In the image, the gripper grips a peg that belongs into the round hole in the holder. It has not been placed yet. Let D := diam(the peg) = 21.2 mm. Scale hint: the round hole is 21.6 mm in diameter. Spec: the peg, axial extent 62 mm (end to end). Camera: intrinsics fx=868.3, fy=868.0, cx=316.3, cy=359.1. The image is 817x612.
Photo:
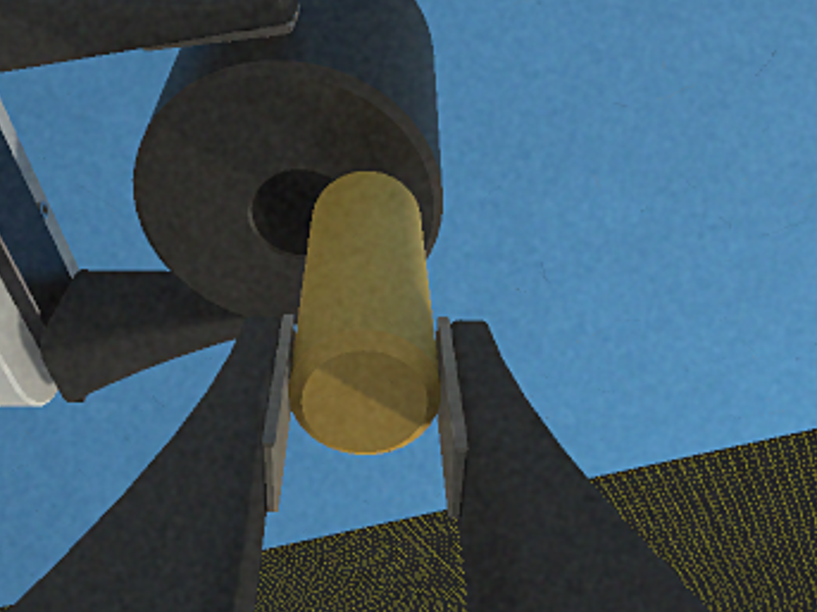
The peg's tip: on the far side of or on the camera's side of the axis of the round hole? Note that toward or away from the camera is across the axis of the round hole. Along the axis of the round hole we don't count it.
camera's side

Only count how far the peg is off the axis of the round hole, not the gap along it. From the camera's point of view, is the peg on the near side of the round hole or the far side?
The near side.

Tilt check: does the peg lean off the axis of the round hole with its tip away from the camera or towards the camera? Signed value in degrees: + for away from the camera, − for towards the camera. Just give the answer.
11

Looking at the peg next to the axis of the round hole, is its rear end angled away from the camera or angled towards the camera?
towards
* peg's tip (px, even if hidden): (366, 218)
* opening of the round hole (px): (301, 216)
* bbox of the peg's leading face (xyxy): [322, 177, 409, 258]
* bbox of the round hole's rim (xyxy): [251, 172, 352, 256]
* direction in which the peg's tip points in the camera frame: [0.05, -0.54, 0.84]
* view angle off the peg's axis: 24 degrees
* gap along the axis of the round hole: 10.3 mm
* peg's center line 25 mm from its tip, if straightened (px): (362, 300)
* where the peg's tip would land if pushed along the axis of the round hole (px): (367, 190)
